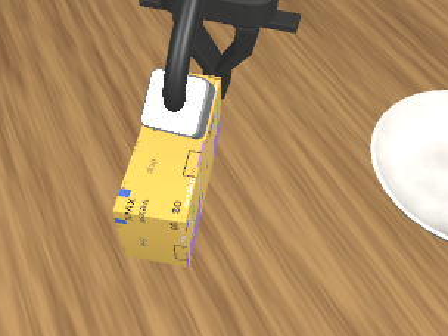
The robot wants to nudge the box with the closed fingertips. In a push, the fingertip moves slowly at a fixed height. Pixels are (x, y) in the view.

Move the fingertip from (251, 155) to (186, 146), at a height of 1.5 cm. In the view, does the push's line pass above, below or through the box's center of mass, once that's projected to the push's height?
Above it

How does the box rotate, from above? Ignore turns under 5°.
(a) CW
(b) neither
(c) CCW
c
